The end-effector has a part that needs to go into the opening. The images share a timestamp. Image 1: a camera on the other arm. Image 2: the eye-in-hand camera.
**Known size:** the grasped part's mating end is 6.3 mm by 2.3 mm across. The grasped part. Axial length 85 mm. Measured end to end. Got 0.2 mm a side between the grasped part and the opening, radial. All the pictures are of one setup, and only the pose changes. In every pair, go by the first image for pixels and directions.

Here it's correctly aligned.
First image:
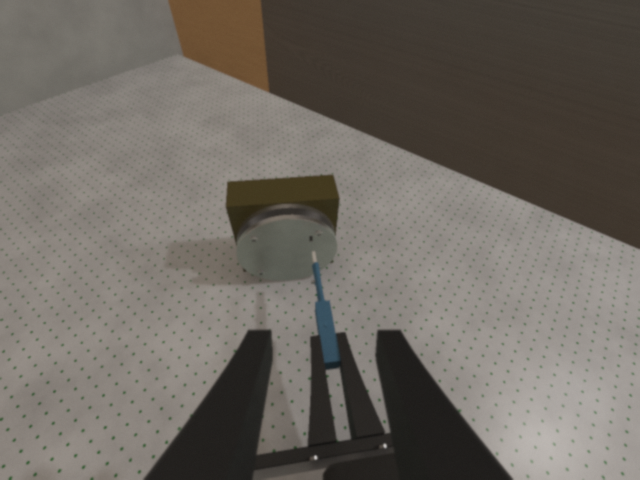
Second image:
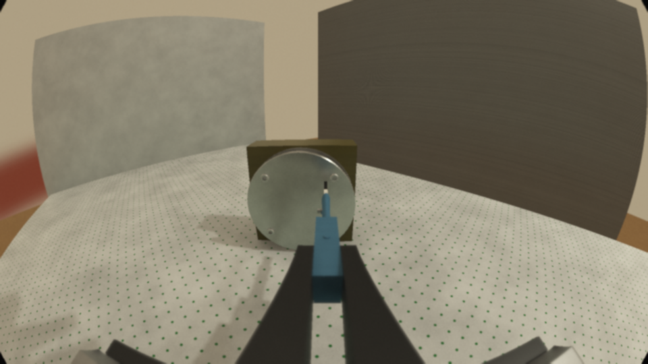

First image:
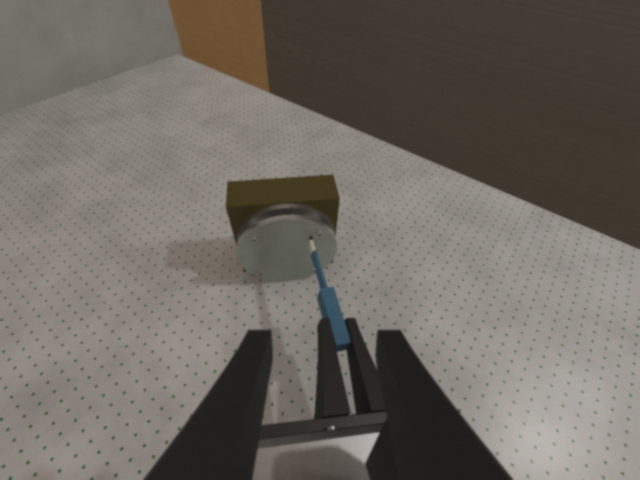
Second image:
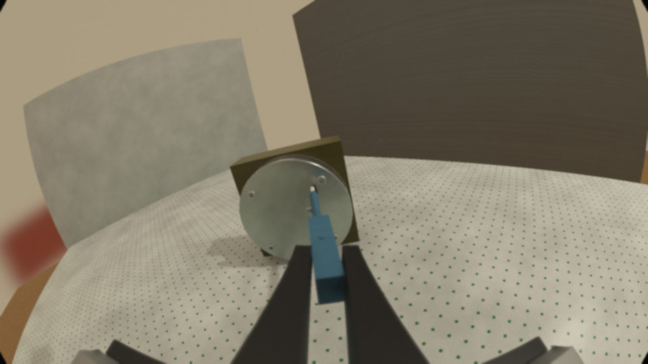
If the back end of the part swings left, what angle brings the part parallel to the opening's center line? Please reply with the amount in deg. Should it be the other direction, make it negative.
6
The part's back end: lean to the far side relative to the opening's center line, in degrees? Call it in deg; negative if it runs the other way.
4
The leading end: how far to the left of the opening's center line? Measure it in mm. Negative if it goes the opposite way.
0.8
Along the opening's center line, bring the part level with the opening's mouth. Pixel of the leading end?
(309,237)
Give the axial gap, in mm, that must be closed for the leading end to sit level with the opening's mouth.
4.7 mm

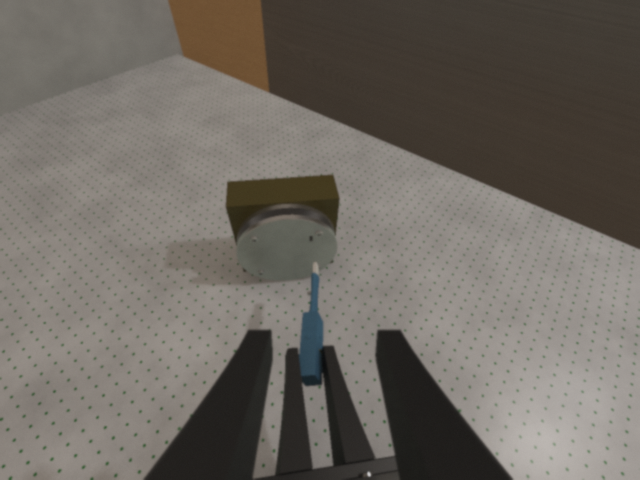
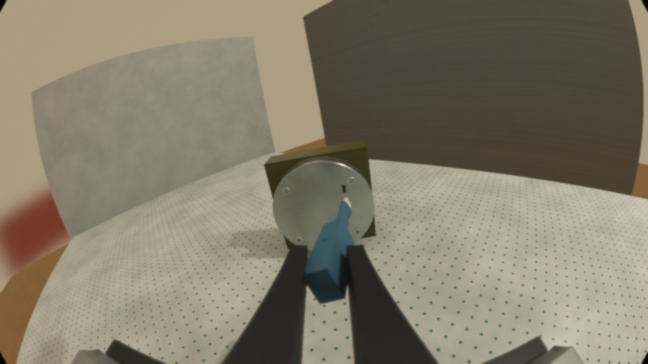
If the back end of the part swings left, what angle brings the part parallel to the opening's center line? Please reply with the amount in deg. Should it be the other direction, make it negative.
-9
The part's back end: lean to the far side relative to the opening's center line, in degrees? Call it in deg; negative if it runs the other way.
-8
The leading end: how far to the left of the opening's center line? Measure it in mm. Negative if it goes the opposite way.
-0.5
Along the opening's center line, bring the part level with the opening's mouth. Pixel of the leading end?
(311,237)
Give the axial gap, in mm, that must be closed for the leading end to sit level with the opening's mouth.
26.6 mm

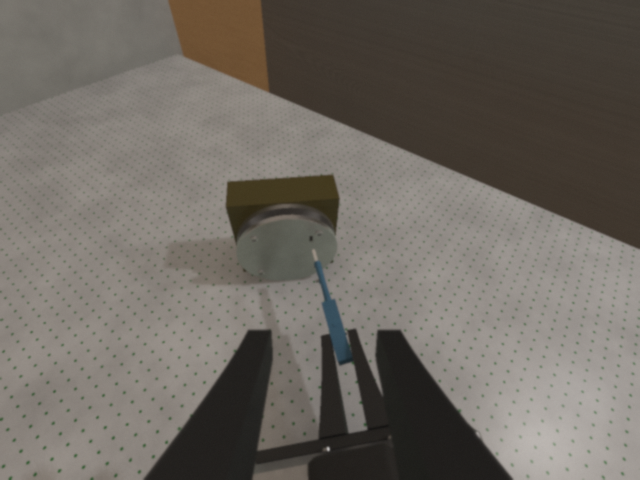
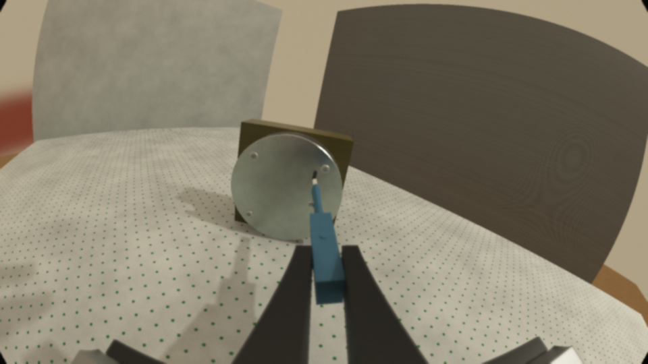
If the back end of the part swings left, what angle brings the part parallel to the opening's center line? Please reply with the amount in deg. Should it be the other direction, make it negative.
6
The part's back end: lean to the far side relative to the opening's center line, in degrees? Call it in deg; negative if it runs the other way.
6
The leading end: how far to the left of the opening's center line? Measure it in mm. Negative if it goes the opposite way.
-0.6
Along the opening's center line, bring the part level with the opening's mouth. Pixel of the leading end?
(311,239)
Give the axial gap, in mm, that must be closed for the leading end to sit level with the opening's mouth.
12.0 mm

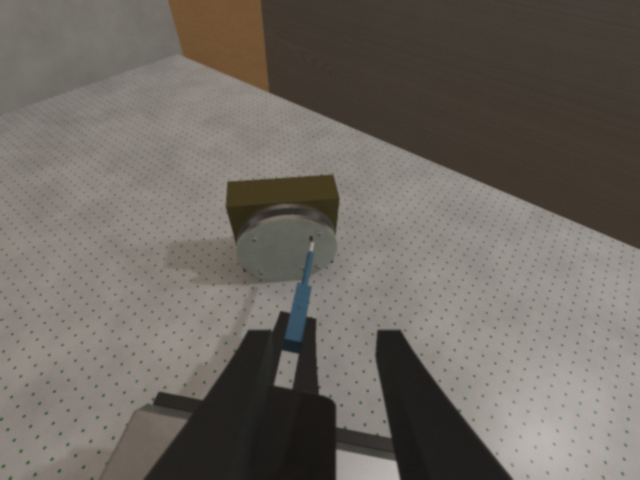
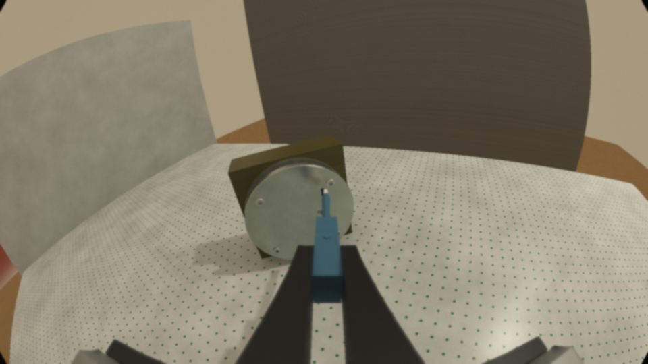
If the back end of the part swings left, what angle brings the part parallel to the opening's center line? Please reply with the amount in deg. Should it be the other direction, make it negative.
-14
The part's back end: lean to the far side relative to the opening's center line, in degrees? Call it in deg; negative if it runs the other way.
-10
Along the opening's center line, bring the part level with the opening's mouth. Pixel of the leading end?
(310,235)
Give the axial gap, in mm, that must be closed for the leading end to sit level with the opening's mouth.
10.3 mm

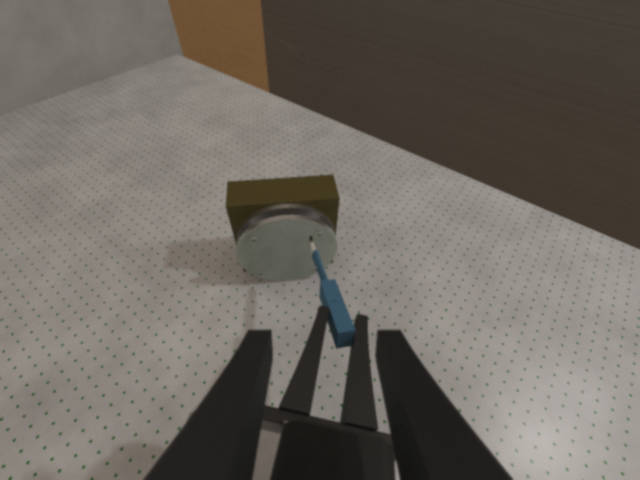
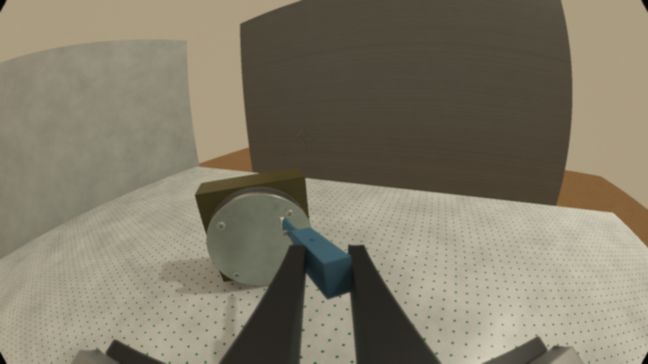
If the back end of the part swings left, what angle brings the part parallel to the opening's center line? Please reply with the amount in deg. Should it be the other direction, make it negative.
7
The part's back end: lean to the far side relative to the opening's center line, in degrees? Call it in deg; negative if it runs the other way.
-12
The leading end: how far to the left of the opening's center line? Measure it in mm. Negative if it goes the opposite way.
0.3
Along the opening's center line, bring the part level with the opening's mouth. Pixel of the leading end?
(309,232)
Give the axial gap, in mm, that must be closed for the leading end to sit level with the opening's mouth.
13.0 mm
